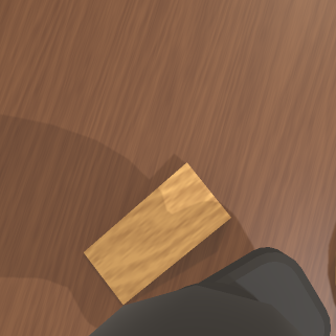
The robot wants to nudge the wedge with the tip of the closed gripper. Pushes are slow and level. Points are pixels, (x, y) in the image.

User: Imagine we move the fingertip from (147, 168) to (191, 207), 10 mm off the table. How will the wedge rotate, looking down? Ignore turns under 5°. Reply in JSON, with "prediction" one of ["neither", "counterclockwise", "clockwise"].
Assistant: {"prediction": "clockwise"}
